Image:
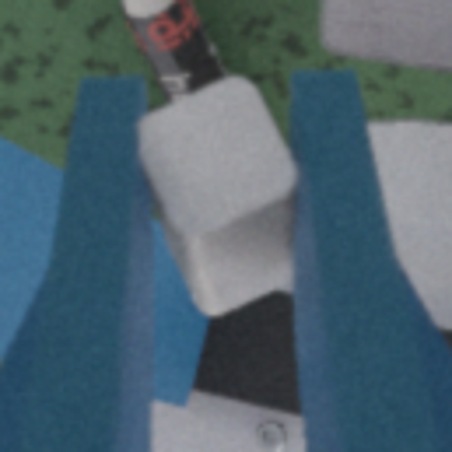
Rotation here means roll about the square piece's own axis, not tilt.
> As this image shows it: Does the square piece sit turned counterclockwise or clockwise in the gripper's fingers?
counterclockwise
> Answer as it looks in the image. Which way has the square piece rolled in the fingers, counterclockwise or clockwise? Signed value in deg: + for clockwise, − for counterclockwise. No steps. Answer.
-24
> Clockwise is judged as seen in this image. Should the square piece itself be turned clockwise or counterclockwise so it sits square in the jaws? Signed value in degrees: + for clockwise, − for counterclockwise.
24
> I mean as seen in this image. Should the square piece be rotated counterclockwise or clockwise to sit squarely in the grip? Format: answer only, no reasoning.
clockwise
